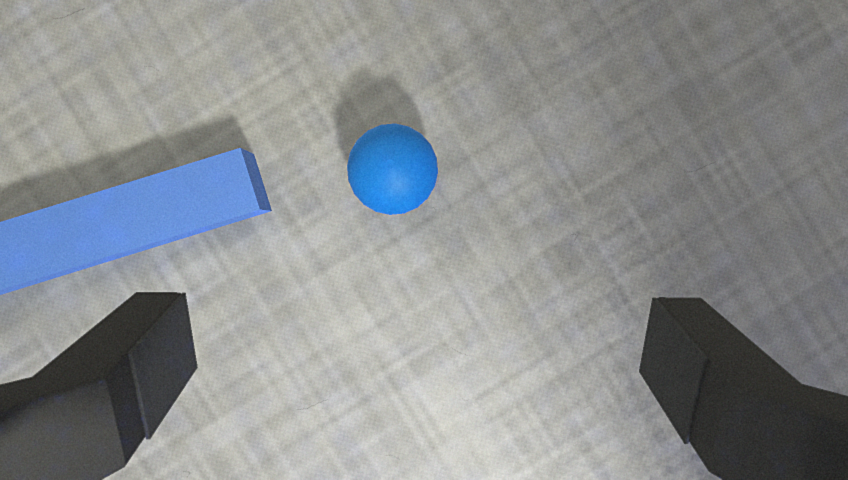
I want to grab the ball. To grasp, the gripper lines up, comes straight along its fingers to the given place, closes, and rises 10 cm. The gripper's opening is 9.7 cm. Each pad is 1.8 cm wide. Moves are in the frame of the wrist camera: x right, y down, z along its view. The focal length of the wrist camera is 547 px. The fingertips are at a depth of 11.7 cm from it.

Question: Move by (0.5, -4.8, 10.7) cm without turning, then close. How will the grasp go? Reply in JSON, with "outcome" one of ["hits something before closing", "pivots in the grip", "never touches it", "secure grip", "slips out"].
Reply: {"outcome": "secure grip"}

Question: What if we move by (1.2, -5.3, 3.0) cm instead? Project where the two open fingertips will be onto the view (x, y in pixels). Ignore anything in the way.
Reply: (284, 114) and (645, 118)

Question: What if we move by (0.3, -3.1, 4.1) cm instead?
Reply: (262, 201) and (597, 205)

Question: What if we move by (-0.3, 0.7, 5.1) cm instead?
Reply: (252, 327) and (567, 330)

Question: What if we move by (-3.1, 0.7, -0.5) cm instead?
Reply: (27, 369) and (501, 373)
